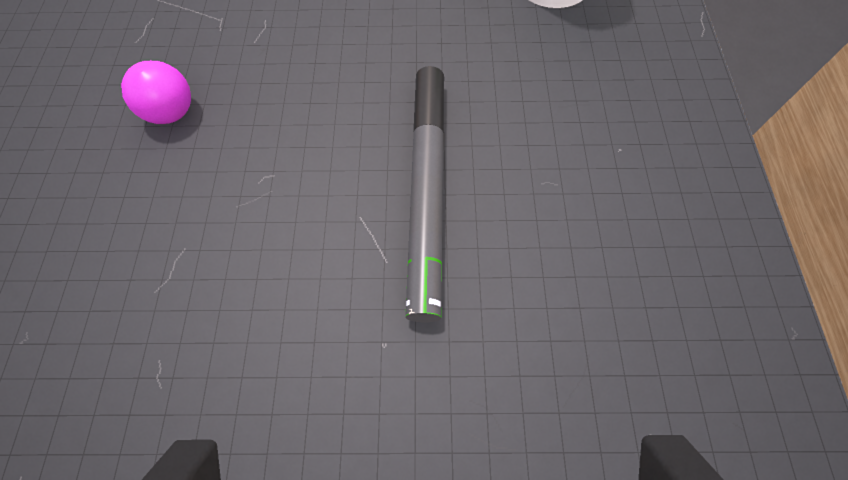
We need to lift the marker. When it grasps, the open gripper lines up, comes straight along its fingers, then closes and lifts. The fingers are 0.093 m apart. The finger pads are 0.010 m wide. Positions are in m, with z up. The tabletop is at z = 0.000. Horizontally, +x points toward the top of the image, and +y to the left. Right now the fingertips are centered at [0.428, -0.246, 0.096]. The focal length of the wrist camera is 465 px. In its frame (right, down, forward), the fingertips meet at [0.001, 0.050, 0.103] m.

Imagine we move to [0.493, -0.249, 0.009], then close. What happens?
It's held firmly, and lifts cleanly.
